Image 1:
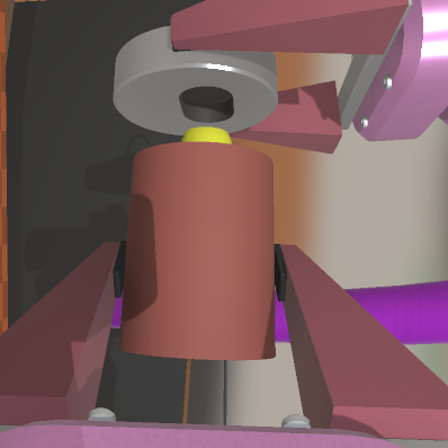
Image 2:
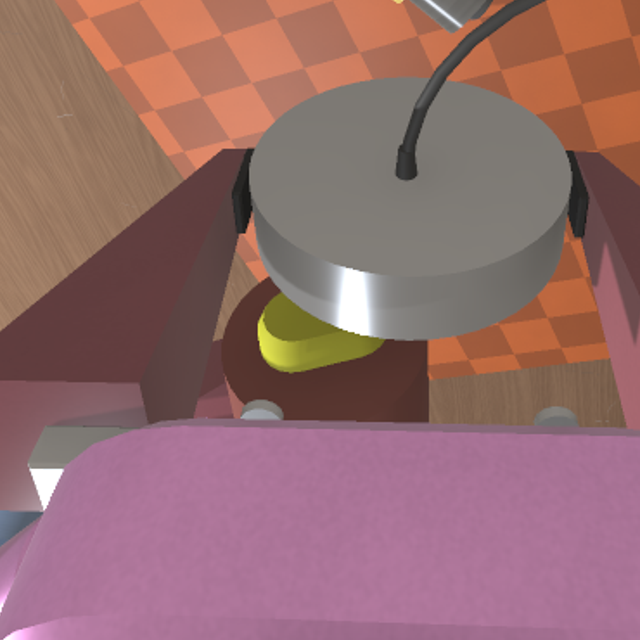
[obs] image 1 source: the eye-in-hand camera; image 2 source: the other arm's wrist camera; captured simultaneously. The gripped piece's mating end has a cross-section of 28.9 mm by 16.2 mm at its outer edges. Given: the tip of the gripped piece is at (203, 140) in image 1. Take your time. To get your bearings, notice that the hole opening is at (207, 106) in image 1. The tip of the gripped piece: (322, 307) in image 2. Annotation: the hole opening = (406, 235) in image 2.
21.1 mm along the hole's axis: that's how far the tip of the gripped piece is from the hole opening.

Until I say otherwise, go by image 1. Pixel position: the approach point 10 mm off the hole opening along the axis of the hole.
(207, 130)

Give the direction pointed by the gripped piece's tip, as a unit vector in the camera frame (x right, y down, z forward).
[0.04, -0.96, 0.28]

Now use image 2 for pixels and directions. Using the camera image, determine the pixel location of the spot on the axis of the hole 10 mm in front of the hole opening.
(406, 271)

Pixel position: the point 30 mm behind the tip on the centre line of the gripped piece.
(332, 394)

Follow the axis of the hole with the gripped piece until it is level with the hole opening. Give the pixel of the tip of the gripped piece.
(316, 234)

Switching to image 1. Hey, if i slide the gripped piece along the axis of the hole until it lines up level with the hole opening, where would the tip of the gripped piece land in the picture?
(203, 83)

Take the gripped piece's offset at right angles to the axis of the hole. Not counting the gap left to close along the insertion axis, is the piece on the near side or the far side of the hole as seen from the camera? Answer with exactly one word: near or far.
near

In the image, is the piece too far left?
Yes

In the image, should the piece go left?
No

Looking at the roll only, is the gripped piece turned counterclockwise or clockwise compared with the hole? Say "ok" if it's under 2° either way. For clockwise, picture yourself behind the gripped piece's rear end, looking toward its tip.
Clockwise

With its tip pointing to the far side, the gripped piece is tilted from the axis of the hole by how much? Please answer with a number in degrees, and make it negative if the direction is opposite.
-2

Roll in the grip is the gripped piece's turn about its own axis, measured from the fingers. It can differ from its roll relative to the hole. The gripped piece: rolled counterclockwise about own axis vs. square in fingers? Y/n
No

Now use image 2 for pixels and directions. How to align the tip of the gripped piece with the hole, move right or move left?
Right
